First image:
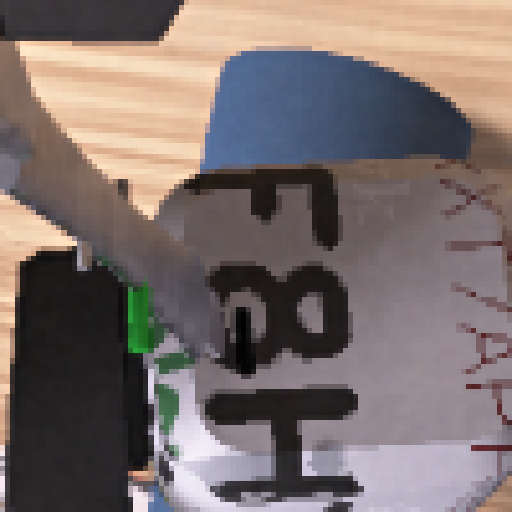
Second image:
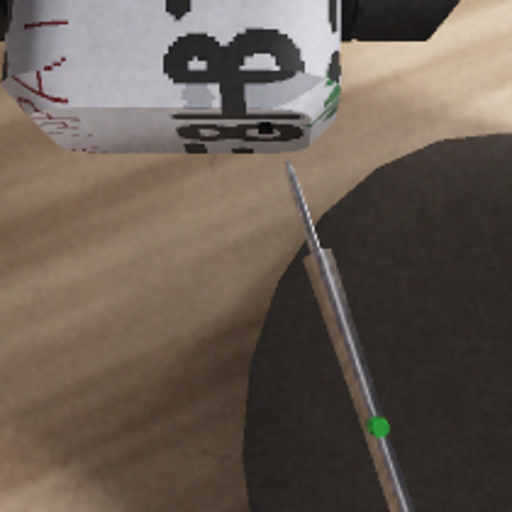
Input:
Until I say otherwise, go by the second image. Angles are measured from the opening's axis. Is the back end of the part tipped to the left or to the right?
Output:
right

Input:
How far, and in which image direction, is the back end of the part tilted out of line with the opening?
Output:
18° to the right

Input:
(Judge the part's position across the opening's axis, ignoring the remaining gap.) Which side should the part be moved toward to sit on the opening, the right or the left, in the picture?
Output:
left
